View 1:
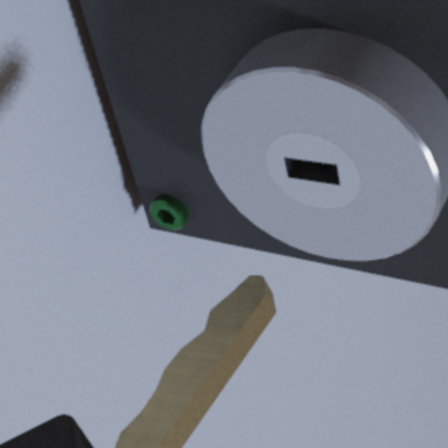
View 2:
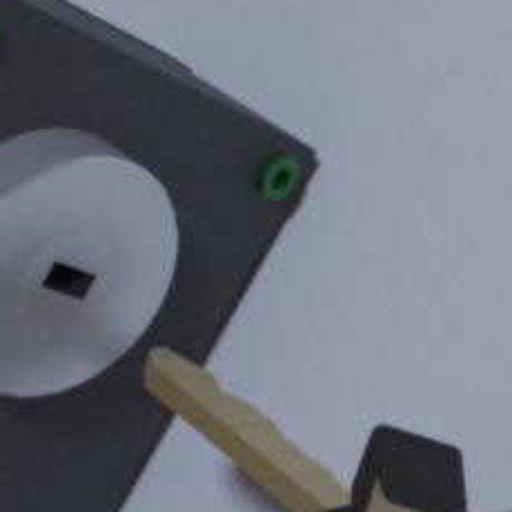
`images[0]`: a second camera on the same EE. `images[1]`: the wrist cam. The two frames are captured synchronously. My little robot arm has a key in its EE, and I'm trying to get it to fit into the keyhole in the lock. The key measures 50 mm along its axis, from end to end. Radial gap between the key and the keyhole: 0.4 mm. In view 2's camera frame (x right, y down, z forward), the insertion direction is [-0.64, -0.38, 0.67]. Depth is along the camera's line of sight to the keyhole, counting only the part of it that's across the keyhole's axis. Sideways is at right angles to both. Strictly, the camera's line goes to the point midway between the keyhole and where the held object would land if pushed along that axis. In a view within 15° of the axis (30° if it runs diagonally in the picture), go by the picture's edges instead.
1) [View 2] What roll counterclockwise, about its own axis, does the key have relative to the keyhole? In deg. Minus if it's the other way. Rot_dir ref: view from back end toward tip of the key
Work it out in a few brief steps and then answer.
Across its tip, its midline runs from (150, 370) to (157, 348)
Matched to the keyhole, that would run from (147, 370) to (160, 348)
So it's rolled about 17° counterclockwise
So: 17
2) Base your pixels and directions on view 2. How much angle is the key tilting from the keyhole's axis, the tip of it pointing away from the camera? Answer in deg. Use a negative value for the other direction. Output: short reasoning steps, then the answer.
Tip at (154, 359)
20 mm back along its center line: (275, 458)
If it were straight, that would be at (267, 456)
The difference has a component of 8.1 px away from the camera
At about 6.18 px/mm, that's 8.1 / 6.18 = 1.3 mm
Its back end leans asin(1.3 / 20) = 4° that way, so its tip points toward the camera
So: -4
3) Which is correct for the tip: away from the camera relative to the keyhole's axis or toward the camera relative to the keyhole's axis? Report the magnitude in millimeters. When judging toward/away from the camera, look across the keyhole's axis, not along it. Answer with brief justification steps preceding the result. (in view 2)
View 2: tip at (154, 359), keyhole at (69, 280)
View 1: tip at (261, 284), keyhole at (311, 171)
Let g be the gap along the axis, d the offset away from view 2's camera, and s the offset downward in view 2
s ≈ 0.5 mm
In view 2 it looks 12.3 mm out along the axis: 0.69 g + 0.73 d = 12.3
In view 1 it looks 1.9 mm across the axis (right is positive): -0.97 d - 0.26 s = 1.9
Solving: g = 20.0 mm, d = -2.1 mm
So: 2.1 mm toward
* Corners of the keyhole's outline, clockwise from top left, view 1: (283, 156), (337, 164), (340, 185), (287, 177)
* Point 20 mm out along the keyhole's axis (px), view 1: (244, 278)
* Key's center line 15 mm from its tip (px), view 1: (193, 377)
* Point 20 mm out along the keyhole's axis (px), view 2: (166, 363)
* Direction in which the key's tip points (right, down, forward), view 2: [-0.68, -0.40, 0.62]
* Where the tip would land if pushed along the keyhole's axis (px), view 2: (55, 275)
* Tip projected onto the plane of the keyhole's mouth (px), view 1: (329, 173)
